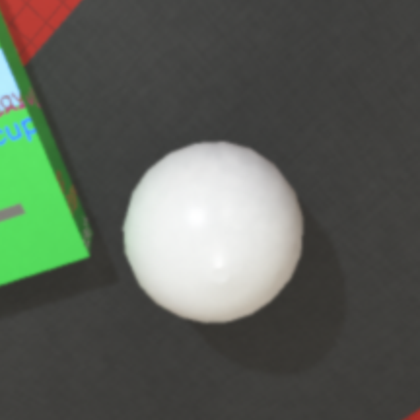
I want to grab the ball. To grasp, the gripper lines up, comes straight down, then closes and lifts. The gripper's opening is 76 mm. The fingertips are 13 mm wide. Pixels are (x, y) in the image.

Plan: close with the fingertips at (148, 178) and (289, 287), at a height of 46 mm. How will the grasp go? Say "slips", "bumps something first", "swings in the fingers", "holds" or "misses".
holds
